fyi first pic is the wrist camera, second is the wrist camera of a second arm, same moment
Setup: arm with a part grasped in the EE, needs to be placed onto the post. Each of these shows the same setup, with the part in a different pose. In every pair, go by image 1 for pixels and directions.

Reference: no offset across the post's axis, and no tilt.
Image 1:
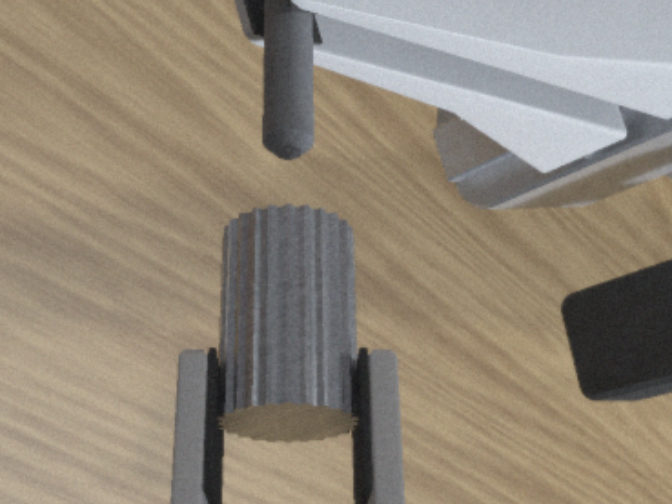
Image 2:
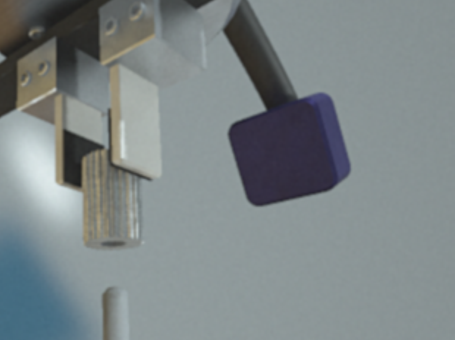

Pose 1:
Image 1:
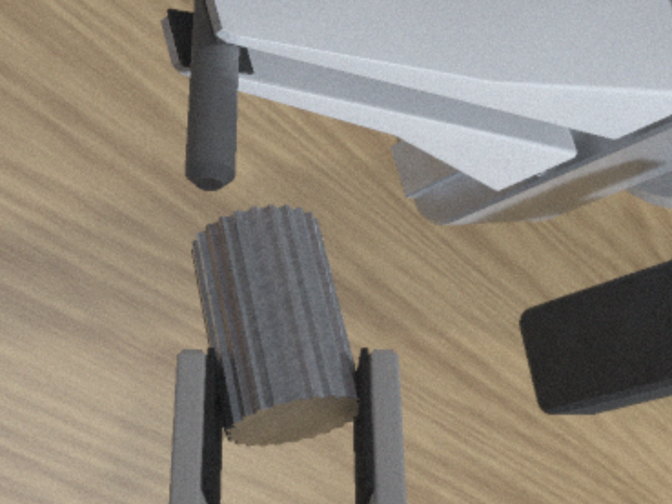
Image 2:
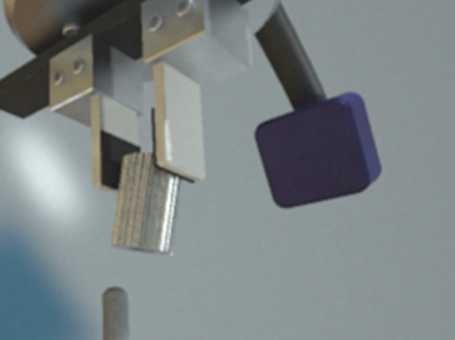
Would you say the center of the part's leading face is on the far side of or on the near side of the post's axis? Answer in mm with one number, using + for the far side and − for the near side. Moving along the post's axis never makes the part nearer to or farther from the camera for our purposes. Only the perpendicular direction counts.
-4
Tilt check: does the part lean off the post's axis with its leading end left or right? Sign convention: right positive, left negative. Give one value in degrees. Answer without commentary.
-12
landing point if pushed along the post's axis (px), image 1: (256, 170)

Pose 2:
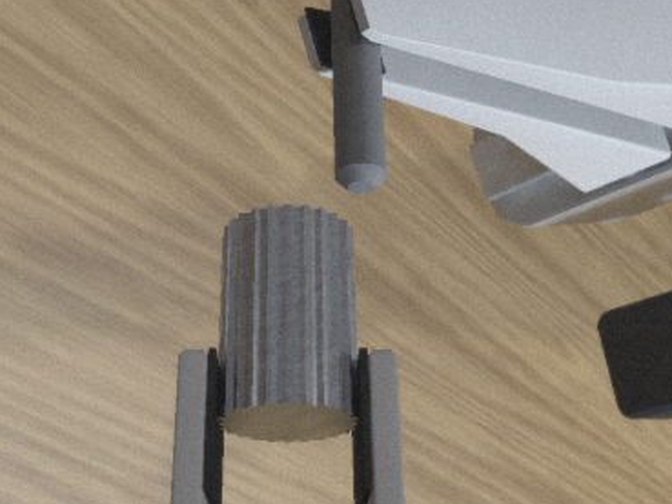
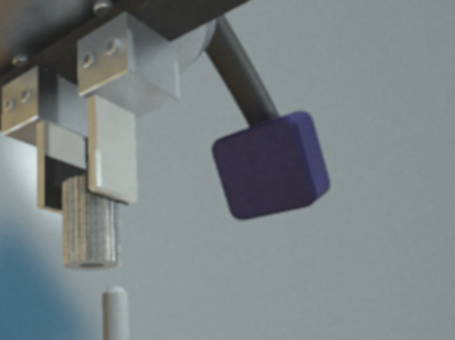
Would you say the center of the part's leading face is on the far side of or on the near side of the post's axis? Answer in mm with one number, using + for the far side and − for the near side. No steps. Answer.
-2
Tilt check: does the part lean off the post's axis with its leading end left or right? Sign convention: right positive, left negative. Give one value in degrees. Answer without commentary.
0
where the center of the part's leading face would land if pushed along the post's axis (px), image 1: (288, 182)

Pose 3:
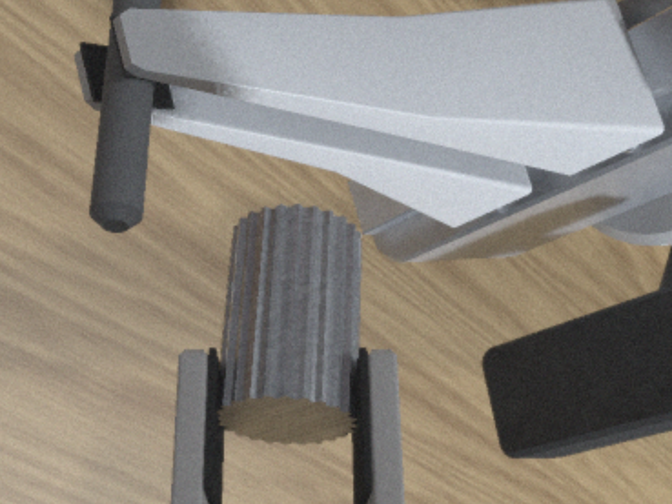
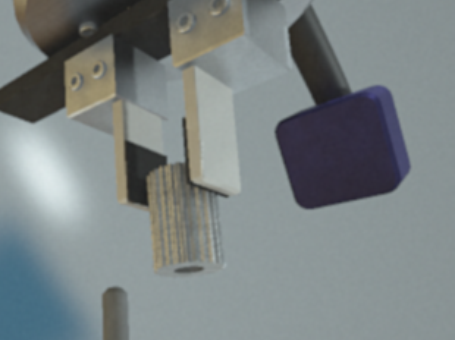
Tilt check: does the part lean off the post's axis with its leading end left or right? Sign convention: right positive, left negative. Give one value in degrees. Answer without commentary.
3
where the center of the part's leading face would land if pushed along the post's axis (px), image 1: (296, 226)

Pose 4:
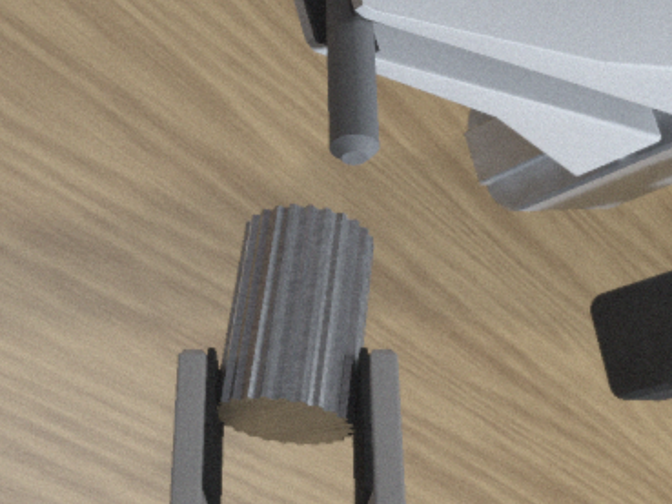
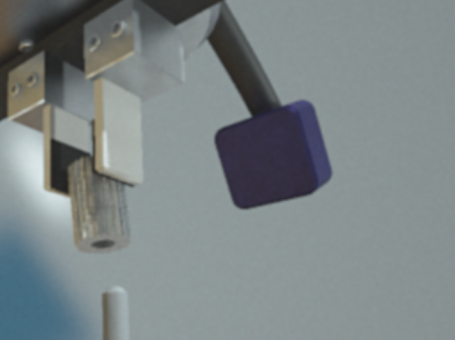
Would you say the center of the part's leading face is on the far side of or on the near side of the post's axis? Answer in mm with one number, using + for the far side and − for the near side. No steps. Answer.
-3
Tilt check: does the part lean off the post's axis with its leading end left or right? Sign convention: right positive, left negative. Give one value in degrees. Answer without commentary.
7
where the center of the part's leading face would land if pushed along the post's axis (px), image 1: (308, 146)
